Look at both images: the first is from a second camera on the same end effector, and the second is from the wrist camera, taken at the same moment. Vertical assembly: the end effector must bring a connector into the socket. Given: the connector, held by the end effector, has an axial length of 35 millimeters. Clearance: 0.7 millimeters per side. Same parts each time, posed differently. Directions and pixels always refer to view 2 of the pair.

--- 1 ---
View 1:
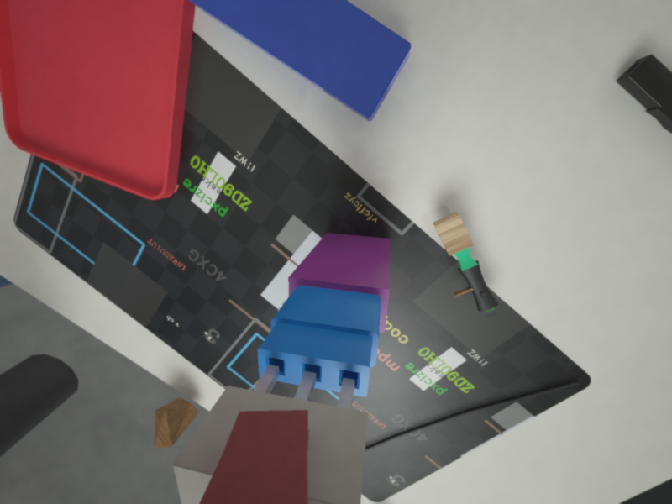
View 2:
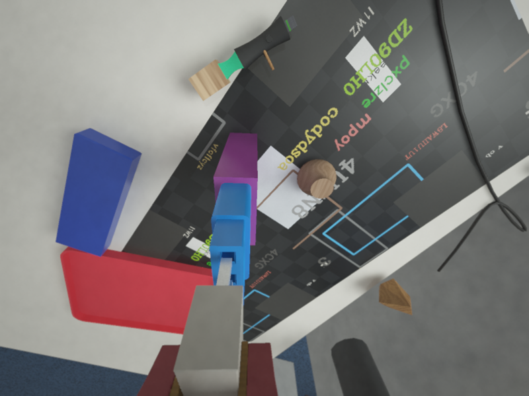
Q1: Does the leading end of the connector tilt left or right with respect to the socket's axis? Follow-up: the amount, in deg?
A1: 0 degrees
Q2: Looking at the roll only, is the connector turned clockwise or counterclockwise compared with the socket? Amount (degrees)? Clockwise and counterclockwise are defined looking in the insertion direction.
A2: 0 degrees
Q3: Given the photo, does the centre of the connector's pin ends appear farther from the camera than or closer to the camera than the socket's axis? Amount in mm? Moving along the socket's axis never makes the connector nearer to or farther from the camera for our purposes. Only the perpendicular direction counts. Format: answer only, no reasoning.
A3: 0 mm
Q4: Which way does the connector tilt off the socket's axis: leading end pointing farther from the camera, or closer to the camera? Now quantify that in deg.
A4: 0 degrees
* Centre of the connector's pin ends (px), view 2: [227, 283]
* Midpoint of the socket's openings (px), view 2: [228, 279]
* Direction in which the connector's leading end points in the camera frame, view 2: [-0.03, -0.53, 0.85]

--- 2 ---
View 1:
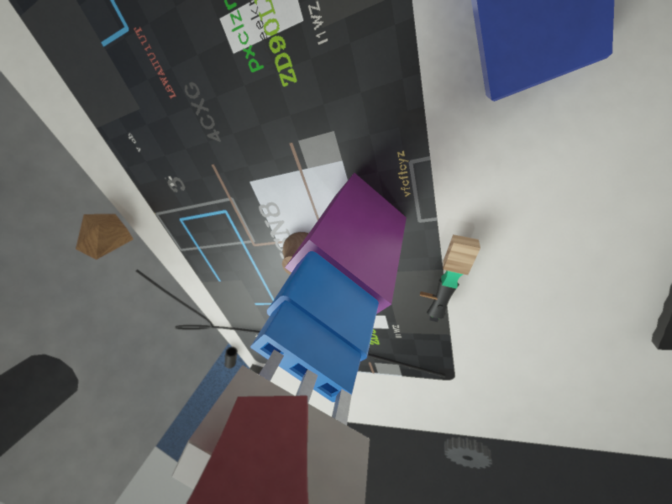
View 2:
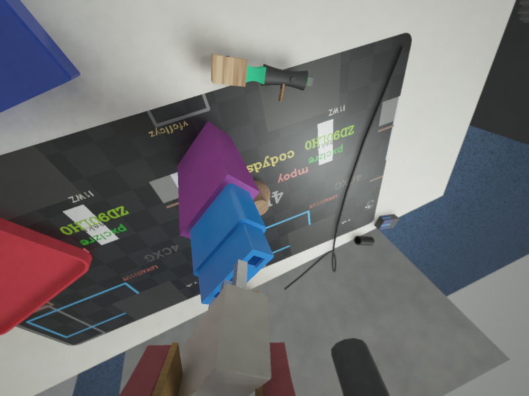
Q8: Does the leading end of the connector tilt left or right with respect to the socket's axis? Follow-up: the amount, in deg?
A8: Right, 16 degrees
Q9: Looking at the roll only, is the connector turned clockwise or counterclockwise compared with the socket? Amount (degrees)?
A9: Counterclockwise, 12 degrees
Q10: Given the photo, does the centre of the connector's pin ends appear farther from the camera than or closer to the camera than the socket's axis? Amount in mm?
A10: Closer, 5 mm
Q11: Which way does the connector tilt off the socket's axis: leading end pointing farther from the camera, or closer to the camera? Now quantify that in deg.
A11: Farther, 7 degrees
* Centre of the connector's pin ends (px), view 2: [227, 283]
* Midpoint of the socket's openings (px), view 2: [236, 280]
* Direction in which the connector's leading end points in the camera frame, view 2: [-0.03, -0.53, 0.85]

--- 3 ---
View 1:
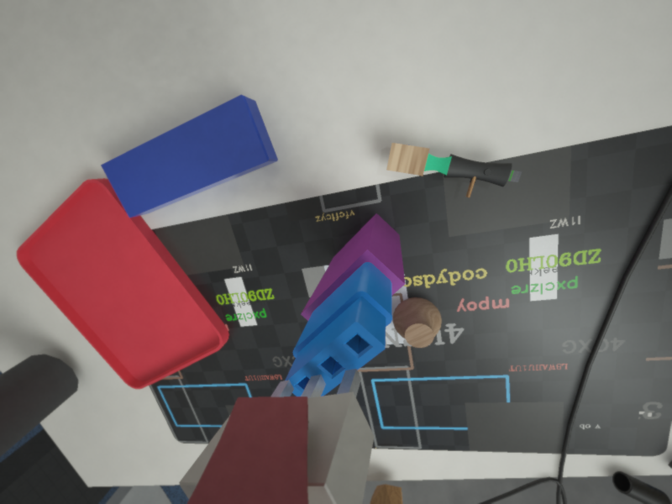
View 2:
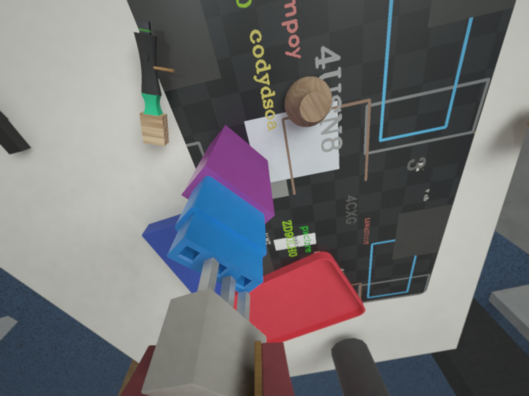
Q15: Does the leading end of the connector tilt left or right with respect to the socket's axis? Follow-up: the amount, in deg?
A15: Left, 1 degree
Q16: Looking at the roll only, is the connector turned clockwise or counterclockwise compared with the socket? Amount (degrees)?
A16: Clockwise, 24 degrees
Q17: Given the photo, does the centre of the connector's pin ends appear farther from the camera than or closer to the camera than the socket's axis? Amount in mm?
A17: Farther, 3 mm
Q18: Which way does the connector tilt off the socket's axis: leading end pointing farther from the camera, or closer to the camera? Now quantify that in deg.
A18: Closer, 6 degrees
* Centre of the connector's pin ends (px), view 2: [229, 279]
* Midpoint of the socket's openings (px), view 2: [217, 269]
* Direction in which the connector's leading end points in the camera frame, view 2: [-0.03, -0.61, 0.79]

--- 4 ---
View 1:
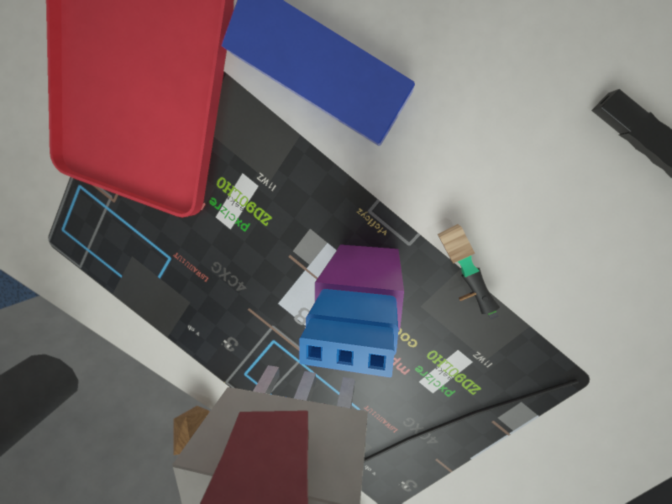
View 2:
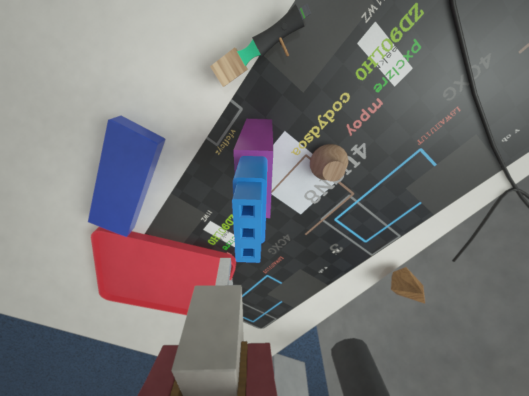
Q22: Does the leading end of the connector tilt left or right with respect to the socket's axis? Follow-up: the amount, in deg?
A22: Left, 3 degrees
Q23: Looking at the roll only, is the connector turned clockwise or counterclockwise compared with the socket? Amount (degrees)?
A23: 0 degrees
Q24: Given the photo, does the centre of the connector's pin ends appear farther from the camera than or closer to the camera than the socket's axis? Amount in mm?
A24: Farther, 9 mm
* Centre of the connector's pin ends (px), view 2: [227, 283]
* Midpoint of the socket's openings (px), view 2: [247, 233]
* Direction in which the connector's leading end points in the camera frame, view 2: [-0.03, -0.53, 0.85]

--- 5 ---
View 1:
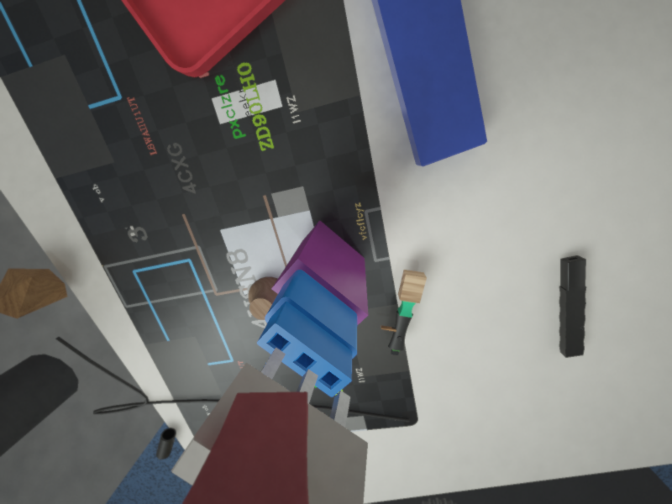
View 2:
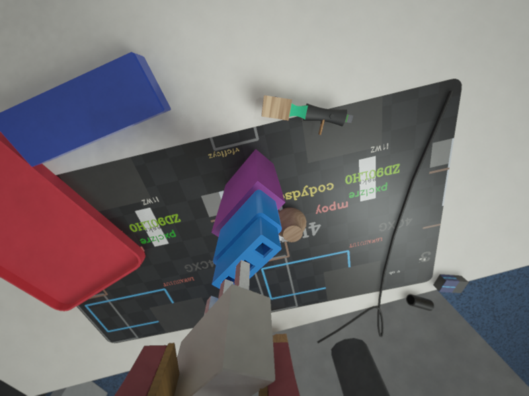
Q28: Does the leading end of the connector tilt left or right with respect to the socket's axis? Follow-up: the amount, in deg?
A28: 0 degrees
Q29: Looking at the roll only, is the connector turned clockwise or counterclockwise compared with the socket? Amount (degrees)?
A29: Counterclockwise, 8 degrees
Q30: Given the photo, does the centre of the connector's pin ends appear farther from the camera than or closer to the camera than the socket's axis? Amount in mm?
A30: Closer, 4 mm
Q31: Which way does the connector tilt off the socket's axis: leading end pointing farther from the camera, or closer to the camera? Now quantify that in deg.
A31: Closer, 6 degrees
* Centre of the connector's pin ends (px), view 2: [227, 283]
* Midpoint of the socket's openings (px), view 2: [245, 267]
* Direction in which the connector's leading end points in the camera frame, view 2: [-0.03, -0.53, 0.85]

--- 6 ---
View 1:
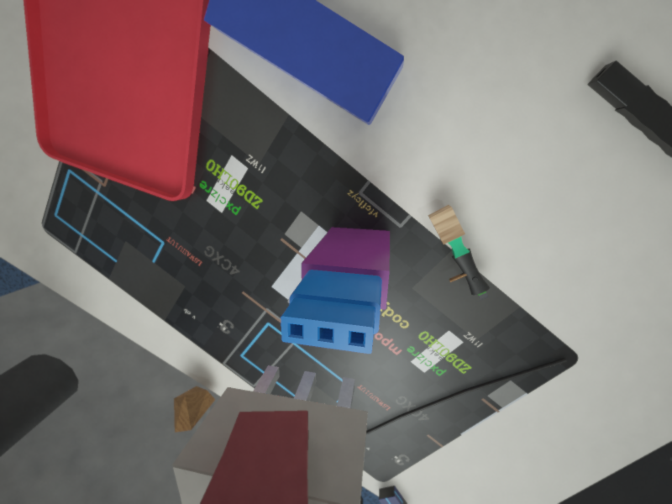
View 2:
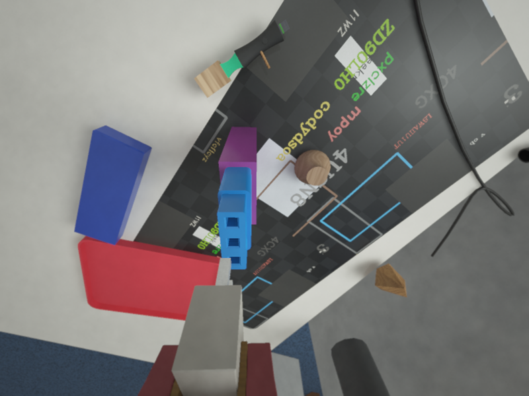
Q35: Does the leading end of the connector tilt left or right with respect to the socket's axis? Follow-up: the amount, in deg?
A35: 0 degrees
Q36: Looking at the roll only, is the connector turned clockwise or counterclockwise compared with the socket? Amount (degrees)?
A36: 0 degrees
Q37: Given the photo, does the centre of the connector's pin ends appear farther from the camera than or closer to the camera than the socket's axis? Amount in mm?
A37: 0 mm
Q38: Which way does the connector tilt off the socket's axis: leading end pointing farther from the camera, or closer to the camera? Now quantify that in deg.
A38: 0 degrees
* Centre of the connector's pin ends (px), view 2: [227, 283]
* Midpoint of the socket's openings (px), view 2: [233, 243]
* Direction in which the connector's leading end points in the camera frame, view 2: [-0.03, -0.53, 0.85]
